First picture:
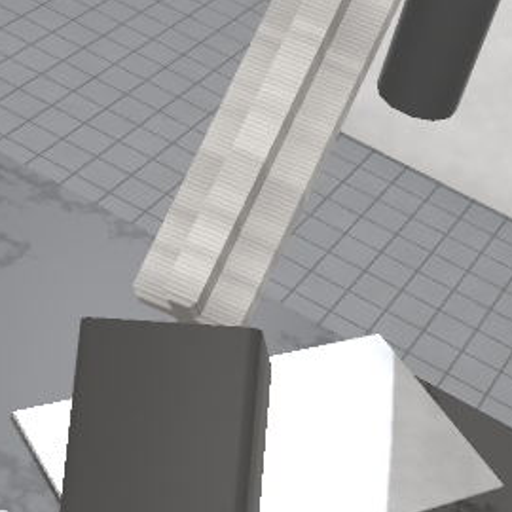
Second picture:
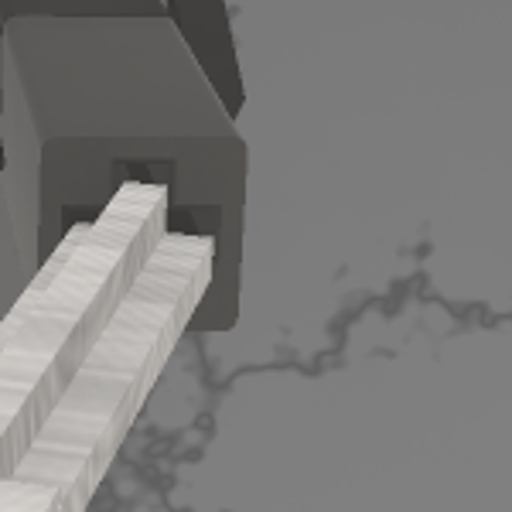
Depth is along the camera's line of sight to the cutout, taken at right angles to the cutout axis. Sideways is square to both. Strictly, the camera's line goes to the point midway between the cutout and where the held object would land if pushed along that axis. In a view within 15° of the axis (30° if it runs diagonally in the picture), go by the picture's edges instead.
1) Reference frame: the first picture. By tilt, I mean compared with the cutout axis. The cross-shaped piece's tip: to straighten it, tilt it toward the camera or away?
Toward, by 2°.

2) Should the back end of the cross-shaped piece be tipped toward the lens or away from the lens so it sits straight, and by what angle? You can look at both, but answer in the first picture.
Away from the lens, 2°

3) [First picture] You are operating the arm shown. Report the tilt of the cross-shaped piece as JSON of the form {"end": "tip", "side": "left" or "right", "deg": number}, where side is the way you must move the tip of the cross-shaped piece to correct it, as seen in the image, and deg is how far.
{"end": "tip", "side": "right", "deg": 20}
